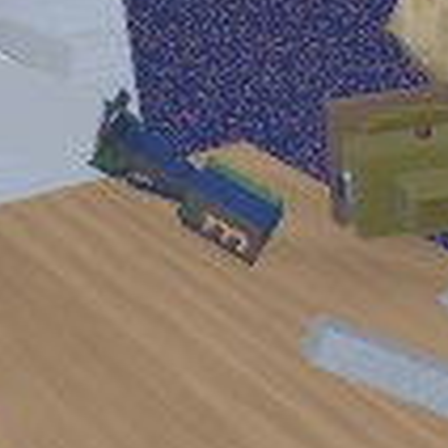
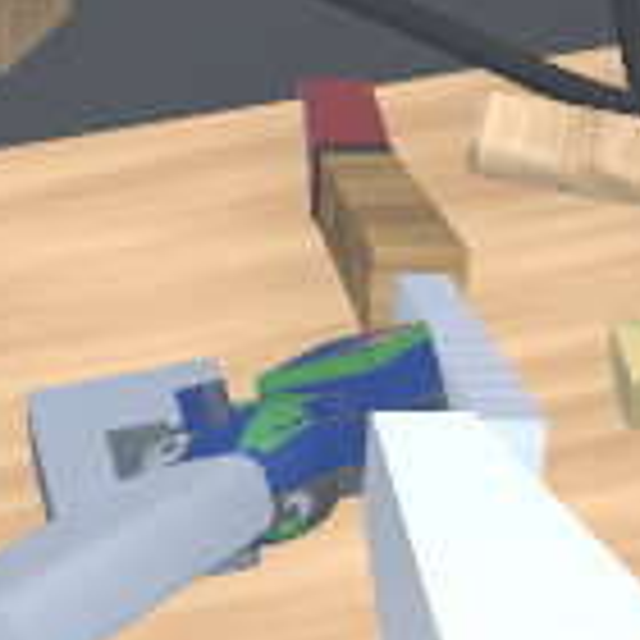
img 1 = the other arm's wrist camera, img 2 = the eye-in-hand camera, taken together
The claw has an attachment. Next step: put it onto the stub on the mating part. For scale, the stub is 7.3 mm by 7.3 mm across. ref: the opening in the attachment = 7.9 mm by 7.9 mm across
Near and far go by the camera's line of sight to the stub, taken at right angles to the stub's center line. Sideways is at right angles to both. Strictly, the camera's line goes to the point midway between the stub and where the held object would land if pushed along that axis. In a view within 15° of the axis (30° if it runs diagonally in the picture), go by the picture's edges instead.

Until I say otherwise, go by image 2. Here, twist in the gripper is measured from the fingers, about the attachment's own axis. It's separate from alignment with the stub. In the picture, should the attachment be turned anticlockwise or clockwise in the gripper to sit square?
clockwise
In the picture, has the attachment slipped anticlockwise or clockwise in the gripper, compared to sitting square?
anticlockwise
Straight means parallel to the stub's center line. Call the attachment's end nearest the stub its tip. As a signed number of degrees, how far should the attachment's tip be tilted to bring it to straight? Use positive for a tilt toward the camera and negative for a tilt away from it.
+17°
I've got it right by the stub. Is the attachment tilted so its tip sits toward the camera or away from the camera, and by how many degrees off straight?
Tip away from the camera, 17°
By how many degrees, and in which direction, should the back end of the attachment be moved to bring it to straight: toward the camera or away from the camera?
17°, away from the camera
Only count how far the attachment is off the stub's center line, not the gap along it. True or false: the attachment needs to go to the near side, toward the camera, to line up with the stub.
False
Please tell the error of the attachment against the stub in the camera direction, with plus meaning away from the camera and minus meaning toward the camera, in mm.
-16.6 mm
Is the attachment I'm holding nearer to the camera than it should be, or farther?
It's nearer than it should be.
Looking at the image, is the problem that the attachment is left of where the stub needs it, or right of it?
It's left of it.
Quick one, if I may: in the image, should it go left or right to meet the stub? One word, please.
right
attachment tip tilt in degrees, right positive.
24
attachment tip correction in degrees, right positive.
-24
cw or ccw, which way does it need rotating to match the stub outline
cw
